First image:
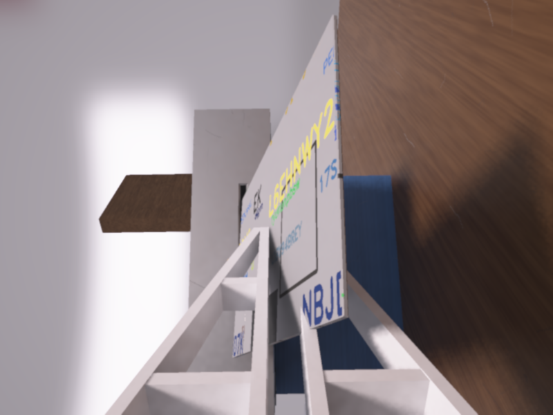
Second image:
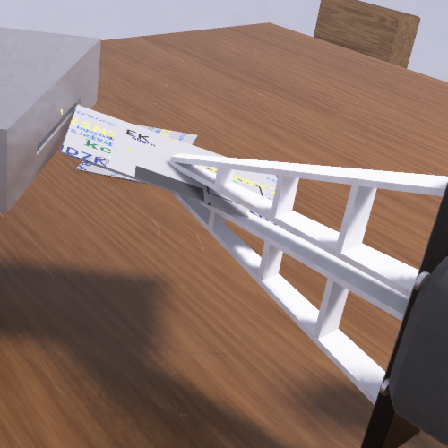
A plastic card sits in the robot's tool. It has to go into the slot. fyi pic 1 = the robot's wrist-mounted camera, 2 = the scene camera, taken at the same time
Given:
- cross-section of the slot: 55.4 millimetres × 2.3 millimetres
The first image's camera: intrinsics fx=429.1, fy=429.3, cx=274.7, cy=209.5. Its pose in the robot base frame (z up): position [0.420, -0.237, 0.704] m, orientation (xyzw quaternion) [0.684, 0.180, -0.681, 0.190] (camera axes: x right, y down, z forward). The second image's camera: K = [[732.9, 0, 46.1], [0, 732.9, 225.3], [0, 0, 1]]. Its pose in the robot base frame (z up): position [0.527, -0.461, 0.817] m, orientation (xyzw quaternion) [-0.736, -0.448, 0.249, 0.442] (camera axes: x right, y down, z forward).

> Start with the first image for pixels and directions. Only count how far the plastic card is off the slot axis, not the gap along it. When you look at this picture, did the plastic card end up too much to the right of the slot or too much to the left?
left
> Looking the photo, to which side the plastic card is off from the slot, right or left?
Left
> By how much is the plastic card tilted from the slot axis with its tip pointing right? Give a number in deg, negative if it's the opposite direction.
-15.2
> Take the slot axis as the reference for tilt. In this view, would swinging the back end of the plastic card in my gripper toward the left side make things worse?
No
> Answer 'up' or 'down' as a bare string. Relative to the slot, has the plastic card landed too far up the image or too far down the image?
down
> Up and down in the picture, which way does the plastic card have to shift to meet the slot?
Up
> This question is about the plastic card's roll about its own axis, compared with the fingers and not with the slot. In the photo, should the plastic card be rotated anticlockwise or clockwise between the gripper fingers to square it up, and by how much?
It should be rotated 2.5° anticlockwise between the fingers.
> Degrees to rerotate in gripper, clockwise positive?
-2.5°
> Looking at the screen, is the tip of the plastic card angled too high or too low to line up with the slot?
Too low
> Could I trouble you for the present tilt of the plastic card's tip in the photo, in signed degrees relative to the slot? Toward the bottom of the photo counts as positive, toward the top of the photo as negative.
+8.9°
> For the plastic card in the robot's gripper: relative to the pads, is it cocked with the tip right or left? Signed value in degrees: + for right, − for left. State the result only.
-15.3
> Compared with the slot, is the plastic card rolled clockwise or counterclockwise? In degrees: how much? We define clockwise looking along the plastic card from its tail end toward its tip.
3.7° clockwise
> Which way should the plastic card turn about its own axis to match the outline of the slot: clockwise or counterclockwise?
counterclockwise
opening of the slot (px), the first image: (243, 260)
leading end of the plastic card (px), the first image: (239, 273)
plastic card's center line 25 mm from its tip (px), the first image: (255, 251)
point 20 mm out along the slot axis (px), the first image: (238, 253)
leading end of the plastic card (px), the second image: (69, 126)
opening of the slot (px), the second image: (60, 123)
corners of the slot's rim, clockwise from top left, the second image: (80, 98), (80, 103), (37, 153), (37, 146)
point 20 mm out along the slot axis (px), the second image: (111, 130)
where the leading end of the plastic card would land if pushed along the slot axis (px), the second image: (57, 125)
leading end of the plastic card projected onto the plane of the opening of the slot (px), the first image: (240, 274)
